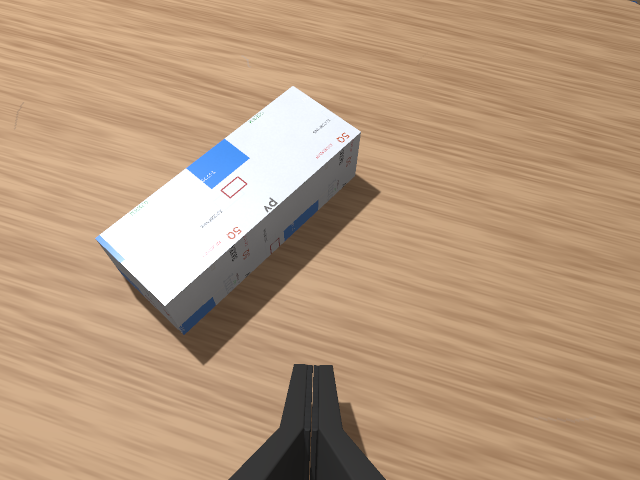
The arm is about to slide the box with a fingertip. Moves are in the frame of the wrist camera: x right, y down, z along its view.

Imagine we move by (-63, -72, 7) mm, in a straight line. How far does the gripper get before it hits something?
About 43 mm

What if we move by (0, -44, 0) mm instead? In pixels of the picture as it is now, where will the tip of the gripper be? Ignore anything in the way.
(312, 250)

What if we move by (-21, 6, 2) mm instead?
(247, 406)

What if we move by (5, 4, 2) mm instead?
(329, 400)
